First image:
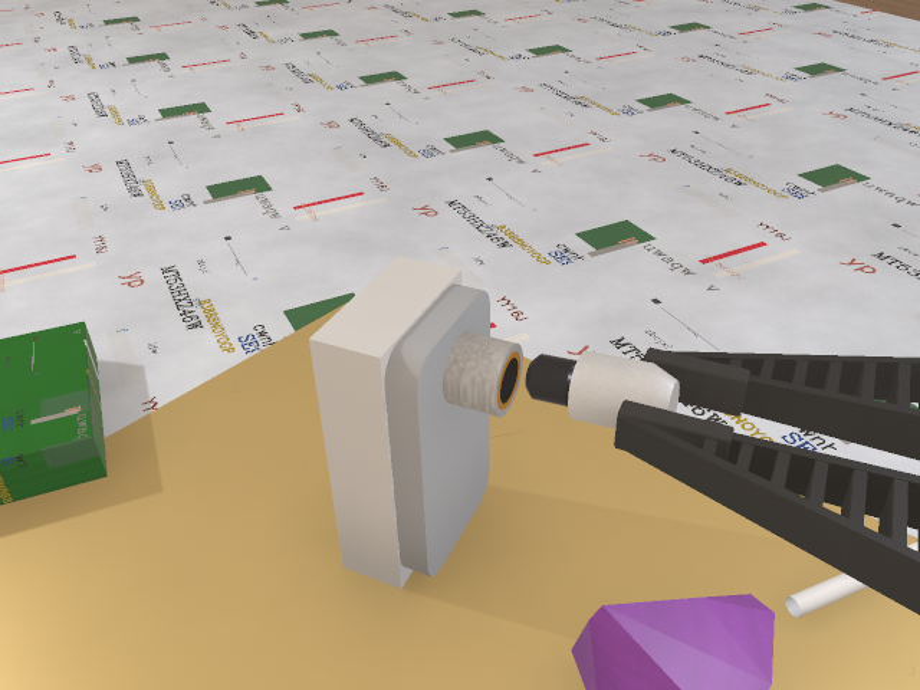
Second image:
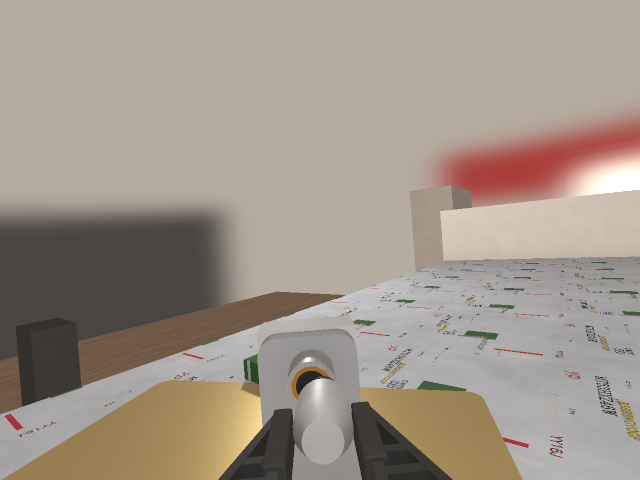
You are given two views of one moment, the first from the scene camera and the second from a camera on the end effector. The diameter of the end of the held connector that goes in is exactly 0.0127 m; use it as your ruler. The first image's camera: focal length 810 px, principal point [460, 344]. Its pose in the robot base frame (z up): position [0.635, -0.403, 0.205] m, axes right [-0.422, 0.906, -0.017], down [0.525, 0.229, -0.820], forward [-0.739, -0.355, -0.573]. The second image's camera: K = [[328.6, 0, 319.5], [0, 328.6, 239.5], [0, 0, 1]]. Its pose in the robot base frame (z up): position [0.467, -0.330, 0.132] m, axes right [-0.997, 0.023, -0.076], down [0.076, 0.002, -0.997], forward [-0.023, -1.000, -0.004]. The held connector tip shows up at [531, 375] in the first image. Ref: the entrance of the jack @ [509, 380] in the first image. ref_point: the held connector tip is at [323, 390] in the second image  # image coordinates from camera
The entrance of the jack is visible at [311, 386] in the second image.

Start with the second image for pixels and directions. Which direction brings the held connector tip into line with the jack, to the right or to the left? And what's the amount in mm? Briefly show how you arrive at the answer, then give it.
Leading end at [323, 390], jack at [311, 386]
Gap along the axis ≈ 4.7 mm
Pushed straight in, it lands at [322, 385]
Its miss has a component of 11.6 px to the right
Scale that way ≈ 2.41 px/mm
Offset = 11.6 / 2.41 = 4.8 mm
Answer: 4.8 mm left

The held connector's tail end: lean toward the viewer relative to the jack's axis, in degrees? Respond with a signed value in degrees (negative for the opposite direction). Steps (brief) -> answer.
If it were straight, the held connector would be seen about 25° from end-on
It's seen about 20° from end-on
Its tail end leans 25 - 20 = 5° toward the viewer, so its leading end points away from the viewer
Answer: +5
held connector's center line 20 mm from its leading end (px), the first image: [602, 389]
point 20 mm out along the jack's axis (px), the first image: [579, 399]
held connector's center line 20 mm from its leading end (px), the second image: [323, 412]
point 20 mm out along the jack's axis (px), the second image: [311, 411]
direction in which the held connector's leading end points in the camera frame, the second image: [0.01, 0.08, 1.00]
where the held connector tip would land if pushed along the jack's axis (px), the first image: [515, 371]
